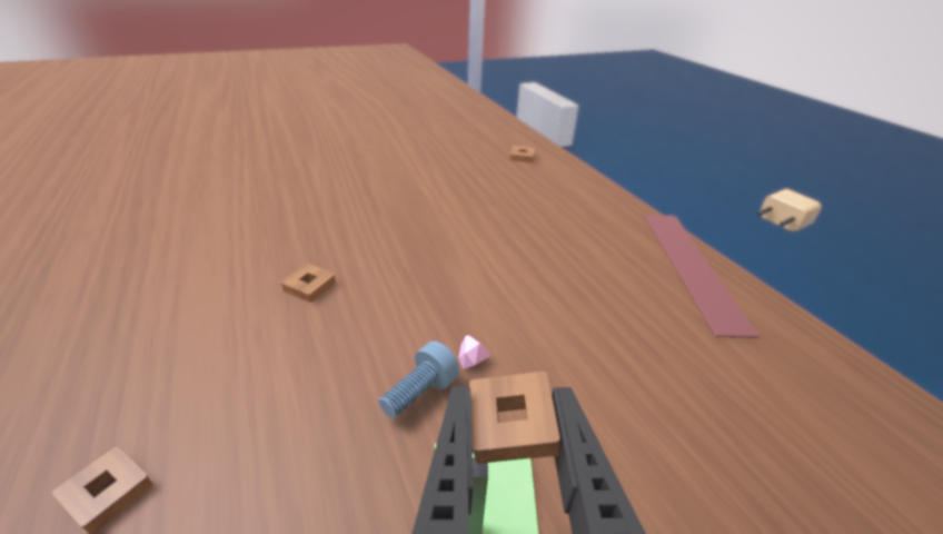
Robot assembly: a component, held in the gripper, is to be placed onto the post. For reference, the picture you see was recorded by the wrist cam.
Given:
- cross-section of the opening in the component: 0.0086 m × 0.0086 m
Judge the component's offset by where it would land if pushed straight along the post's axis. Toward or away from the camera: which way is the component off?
Away from the camera
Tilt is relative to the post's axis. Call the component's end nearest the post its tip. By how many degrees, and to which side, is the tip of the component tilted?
11° to the right
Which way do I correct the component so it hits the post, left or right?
left
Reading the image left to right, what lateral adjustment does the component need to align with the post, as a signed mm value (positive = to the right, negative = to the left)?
-9.4 mm
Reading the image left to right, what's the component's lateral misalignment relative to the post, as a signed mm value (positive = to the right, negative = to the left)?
+9.4 mm
